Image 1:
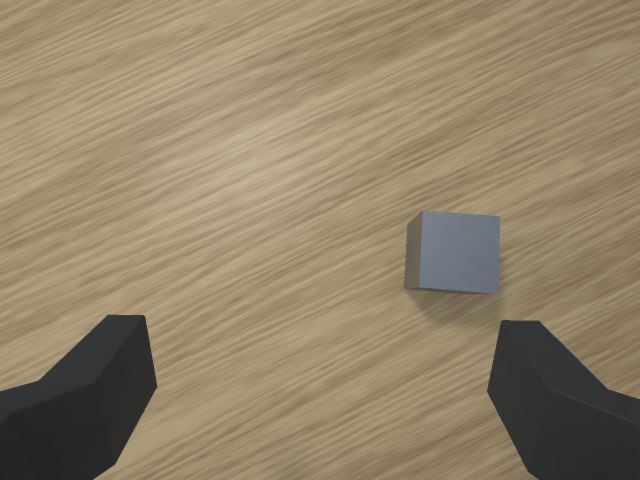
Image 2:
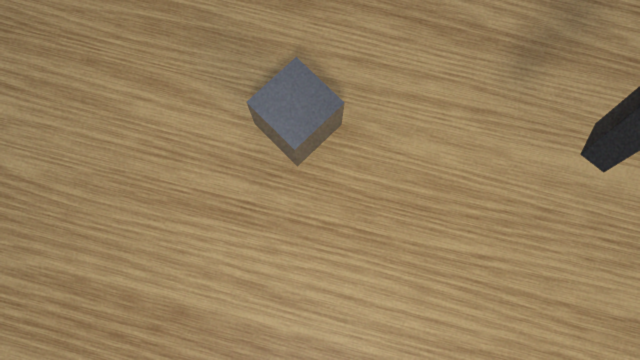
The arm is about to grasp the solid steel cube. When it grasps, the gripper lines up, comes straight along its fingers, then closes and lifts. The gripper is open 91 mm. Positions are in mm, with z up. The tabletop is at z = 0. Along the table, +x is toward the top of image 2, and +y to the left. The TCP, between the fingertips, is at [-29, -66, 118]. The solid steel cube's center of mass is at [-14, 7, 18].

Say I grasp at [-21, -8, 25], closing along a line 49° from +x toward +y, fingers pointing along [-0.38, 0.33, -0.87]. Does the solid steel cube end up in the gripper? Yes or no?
Yes
